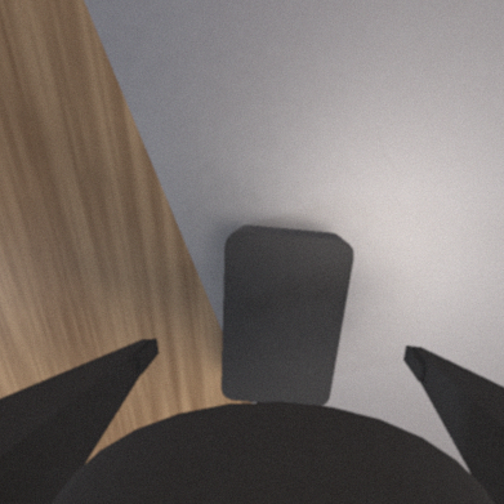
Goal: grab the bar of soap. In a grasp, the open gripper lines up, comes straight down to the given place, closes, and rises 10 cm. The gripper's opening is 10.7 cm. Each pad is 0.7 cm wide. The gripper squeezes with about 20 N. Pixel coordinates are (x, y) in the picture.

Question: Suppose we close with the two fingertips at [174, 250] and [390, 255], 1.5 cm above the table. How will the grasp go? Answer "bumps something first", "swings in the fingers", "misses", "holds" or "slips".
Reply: holds
